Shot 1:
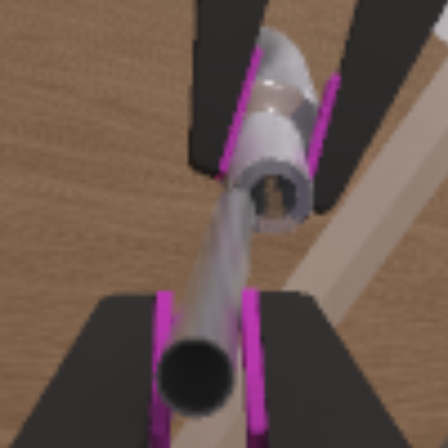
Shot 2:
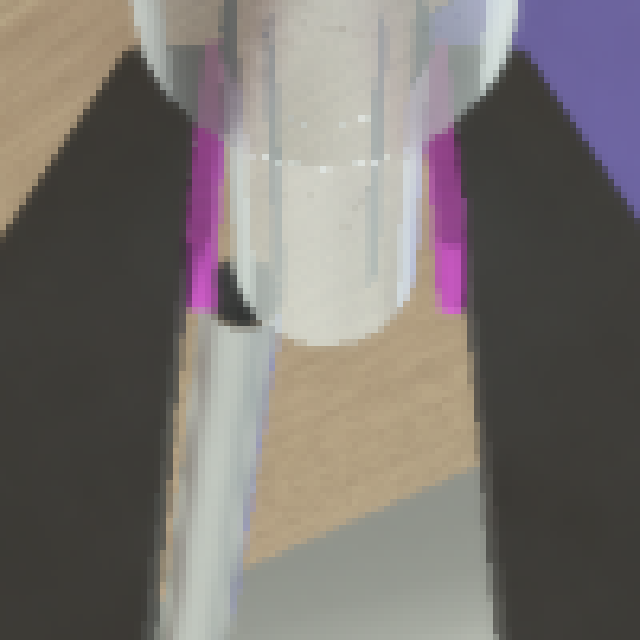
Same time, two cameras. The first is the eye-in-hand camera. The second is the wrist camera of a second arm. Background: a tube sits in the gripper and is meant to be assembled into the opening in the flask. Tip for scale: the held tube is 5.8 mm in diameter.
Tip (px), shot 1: [234, 209]
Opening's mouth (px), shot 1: [273, 196]
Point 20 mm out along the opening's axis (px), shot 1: [279, 235]
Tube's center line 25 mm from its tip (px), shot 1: [230, 228]
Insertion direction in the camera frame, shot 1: [0.02, -0.12, 0.99]
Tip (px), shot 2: [243, 292]
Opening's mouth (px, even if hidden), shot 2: [325, 259]
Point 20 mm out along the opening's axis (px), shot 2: [325, 376]
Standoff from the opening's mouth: 8.8 mm
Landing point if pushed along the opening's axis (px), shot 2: [239, 238]
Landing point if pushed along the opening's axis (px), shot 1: [233, 193]

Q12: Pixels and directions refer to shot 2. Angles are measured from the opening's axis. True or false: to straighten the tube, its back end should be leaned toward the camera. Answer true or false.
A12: false

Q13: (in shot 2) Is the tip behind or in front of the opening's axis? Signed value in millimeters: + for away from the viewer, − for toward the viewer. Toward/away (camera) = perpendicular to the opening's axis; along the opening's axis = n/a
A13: 1.7

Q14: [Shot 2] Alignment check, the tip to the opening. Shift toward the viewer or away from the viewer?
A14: Toward

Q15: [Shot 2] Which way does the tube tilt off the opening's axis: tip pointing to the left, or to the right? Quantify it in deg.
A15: 6° right

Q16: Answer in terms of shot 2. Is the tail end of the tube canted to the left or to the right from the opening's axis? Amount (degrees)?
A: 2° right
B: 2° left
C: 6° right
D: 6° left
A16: D

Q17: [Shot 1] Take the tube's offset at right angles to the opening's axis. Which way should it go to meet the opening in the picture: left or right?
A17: Right

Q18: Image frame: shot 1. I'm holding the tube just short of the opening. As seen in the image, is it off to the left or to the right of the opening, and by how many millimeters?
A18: To the left, 5.7 mm
